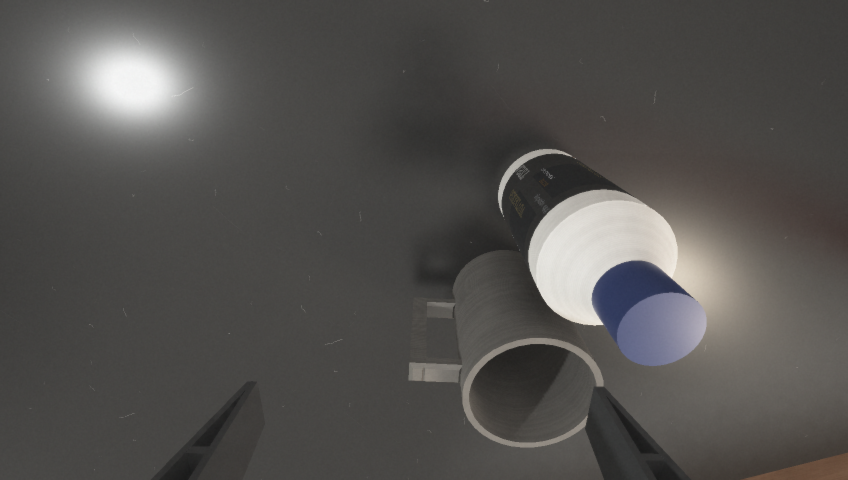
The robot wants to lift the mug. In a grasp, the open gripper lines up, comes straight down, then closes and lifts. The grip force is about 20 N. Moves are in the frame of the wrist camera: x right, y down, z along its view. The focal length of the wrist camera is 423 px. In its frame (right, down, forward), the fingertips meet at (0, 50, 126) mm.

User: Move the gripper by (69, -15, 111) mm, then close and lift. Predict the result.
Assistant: It slips out as the fingers close.
